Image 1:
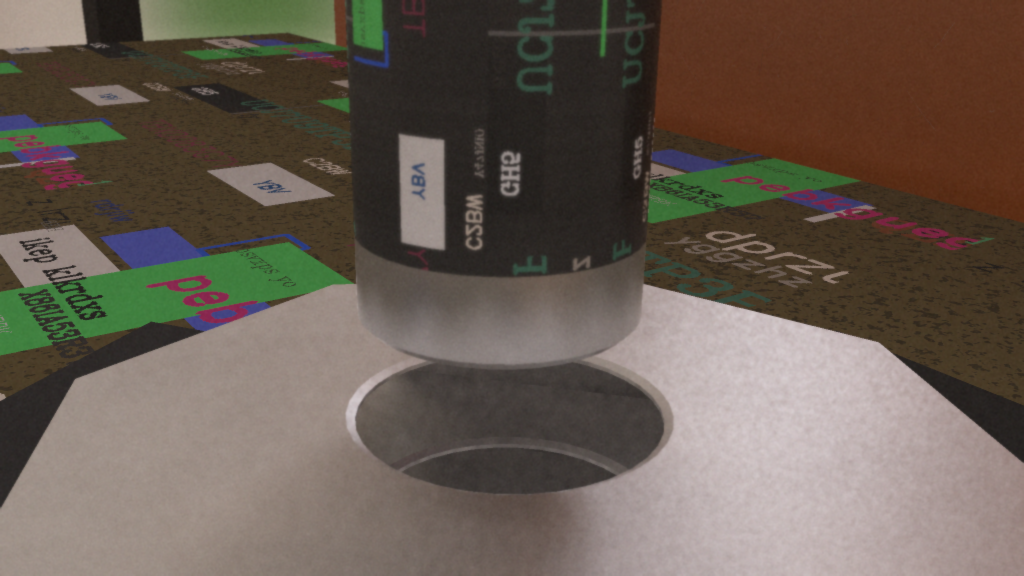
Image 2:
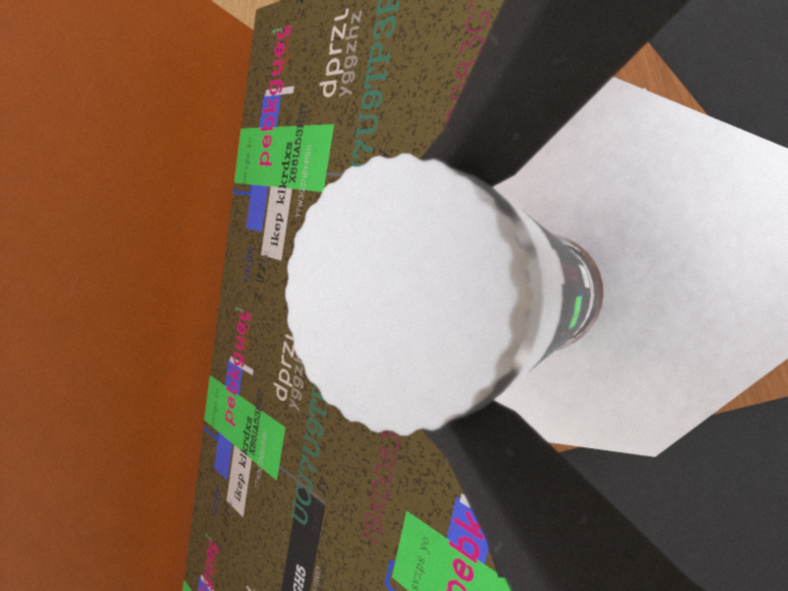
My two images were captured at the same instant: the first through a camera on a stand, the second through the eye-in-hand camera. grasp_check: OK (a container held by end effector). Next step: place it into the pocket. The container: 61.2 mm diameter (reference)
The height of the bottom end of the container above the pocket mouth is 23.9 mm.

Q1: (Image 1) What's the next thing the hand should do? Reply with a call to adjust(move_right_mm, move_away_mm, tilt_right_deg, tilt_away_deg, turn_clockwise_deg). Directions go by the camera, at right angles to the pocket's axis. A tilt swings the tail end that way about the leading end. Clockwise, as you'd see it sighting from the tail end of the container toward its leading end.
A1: adjust(2.6, 2.3, 0, 0, 0)
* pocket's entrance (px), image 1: (510, 408)
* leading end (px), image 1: (499, 314)
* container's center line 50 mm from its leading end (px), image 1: (502, 82)
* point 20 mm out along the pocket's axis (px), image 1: (511, 327)
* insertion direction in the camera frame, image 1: [-0.01, 0.93, 0.36]
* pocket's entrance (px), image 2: (533, 292)
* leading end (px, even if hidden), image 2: (530, 293)
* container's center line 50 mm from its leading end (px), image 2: (503, 293)
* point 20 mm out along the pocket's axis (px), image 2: (525, 292)
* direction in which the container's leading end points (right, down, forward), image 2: [0.56, -0.01, 0.83]
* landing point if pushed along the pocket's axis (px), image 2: (539, 293)
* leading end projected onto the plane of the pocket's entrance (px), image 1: (498, 413)

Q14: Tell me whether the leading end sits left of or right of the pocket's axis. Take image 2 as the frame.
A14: right
